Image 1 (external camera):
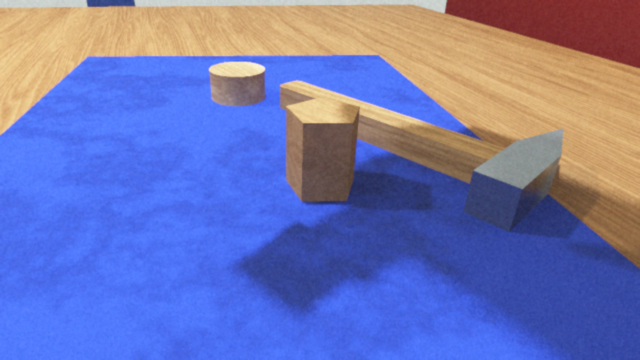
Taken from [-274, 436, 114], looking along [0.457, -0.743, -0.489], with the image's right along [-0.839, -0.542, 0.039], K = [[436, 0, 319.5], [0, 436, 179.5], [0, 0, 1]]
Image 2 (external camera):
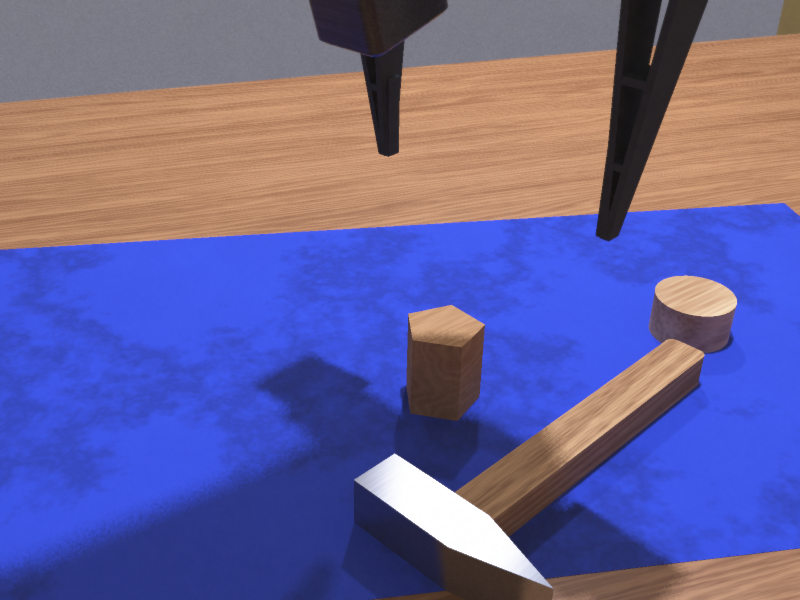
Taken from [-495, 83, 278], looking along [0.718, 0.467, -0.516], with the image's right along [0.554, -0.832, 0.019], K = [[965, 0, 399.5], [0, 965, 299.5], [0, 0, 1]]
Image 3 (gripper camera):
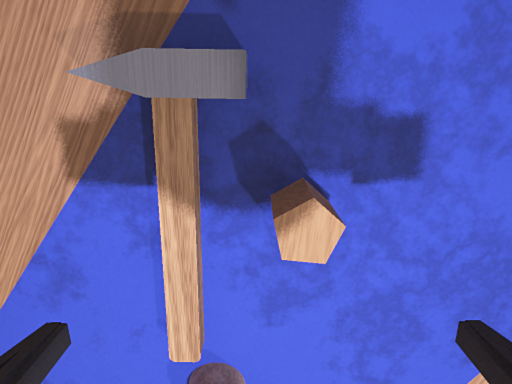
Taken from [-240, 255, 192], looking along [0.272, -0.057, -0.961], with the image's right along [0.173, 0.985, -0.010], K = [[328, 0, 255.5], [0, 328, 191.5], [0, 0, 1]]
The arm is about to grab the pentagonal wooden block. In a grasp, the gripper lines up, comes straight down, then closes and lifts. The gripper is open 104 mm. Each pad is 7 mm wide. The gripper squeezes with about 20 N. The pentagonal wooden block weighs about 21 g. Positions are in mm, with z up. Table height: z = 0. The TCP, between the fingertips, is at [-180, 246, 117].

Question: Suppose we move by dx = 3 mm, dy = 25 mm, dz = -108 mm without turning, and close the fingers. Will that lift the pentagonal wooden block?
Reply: Yes.
